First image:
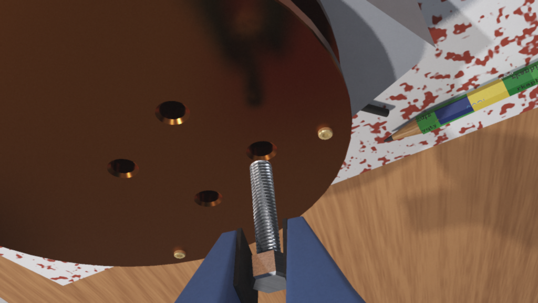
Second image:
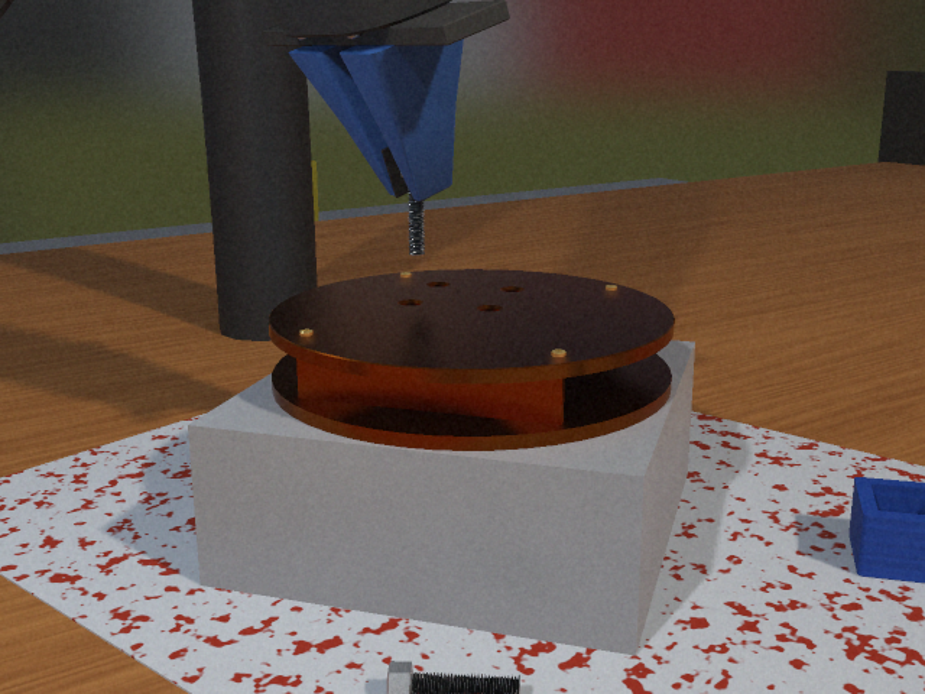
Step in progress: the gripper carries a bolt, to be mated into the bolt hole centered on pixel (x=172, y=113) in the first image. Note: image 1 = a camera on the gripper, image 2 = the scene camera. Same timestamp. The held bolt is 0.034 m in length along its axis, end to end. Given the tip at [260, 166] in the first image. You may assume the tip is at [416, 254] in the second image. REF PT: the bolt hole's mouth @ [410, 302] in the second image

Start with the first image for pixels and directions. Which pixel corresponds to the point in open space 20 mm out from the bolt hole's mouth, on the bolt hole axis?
[170, 173]

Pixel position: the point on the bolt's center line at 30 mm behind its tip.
[270, 267]

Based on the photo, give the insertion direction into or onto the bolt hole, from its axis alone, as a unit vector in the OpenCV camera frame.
[-0.08, -0.77, 0.64]

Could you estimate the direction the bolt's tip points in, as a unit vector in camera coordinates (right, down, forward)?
[-0.09, -0.77, 0.63]

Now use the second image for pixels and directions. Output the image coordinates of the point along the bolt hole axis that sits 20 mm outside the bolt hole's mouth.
[409, 245]

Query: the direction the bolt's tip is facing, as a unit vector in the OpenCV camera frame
[0.00, 0.96, 0.26]

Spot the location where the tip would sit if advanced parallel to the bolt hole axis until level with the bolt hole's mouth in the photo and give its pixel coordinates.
[417, 286]

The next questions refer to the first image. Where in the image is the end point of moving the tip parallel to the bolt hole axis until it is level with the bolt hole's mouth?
[257, 132]

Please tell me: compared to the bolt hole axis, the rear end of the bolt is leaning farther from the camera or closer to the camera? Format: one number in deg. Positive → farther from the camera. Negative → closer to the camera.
0

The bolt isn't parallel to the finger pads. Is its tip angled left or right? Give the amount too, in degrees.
0 degrees

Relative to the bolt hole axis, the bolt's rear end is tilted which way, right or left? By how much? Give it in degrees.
0 degrees

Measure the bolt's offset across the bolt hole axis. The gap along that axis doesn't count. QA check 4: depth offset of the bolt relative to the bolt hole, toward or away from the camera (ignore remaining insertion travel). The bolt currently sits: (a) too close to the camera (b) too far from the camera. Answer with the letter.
b

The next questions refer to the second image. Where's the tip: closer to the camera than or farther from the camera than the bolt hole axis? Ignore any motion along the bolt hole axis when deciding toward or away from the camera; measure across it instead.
Farther

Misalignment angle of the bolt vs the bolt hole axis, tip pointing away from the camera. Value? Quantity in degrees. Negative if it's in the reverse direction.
0
